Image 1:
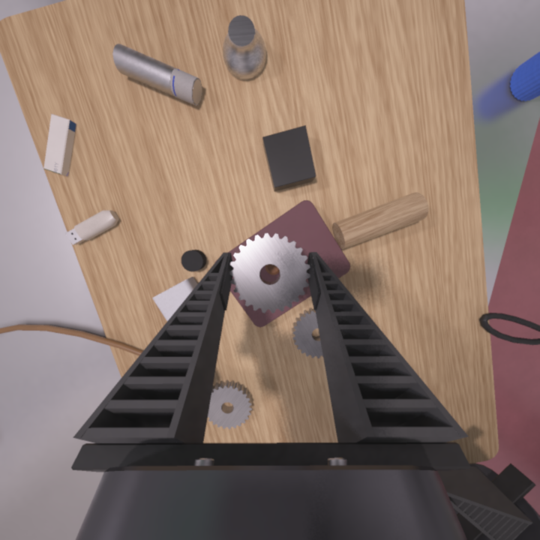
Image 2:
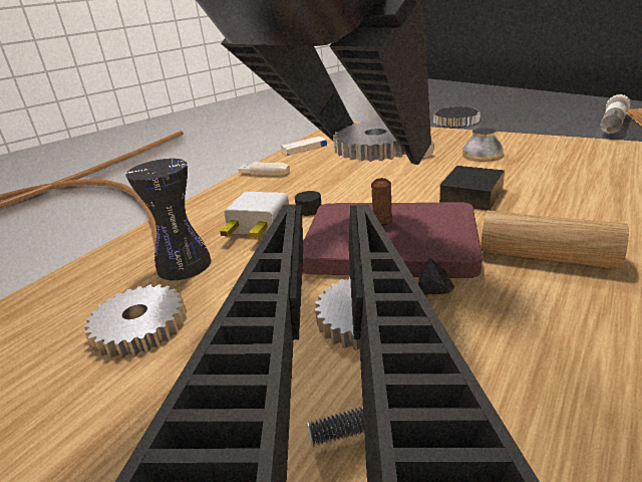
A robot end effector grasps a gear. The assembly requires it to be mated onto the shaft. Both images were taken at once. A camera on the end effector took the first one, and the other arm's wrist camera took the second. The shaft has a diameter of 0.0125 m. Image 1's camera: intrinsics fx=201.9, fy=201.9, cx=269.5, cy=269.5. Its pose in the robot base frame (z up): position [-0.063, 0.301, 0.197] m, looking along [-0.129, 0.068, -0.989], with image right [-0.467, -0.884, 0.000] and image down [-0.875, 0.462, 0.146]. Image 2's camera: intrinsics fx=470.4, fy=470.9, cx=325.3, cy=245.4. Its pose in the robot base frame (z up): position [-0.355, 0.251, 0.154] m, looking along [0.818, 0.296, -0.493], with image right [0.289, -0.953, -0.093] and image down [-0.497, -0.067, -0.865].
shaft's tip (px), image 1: [273, 267]
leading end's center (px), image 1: [269, 272]
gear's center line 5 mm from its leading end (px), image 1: [269, 273]
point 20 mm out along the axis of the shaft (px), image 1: [273, 271]
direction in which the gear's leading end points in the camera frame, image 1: [0.00, -0.15, 0.99]
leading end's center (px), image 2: [376, 146]
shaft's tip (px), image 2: [381, 180]
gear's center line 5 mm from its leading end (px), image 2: [375, 138]
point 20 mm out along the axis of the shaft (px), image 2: [379, 149]
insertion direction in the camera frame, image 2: [0.09, 0.87, 0.49]
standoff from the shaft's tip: 21.4 mm
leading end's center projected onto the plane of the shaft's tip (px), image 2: [377, 179]
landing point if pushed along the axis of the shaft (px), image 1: [269, 267]
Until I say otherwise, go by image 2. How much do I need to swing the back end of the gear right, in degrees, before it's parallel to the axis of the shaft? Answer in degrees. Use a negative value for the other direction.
0
